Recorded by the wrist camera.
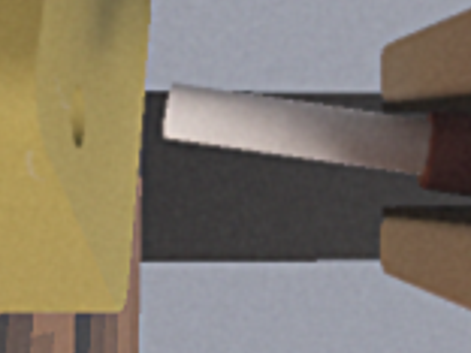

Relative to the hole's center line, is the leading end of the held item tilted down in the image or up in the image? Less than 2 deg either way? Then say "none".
up
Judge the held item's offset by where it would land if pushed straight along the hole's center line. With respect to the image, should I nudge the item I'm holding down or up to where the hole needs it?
down
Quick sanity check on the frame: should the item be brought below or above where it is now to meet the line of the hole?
Below
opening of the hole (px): [78, 116]
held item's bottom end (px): [169, 109]
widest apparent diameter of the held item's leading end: 55 px
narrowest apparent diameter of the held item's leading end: 5 px
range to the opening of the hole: 13.1 cm
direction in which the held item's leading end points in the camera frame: [-0.98, -0.14, -0.12]
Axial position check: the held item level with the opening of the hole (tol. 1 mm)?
no
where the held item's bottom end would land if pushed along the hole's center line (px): [78, 109]
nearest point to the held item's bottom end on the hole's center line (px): [169, 117]
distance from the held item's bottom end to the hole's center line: 0.8 mm
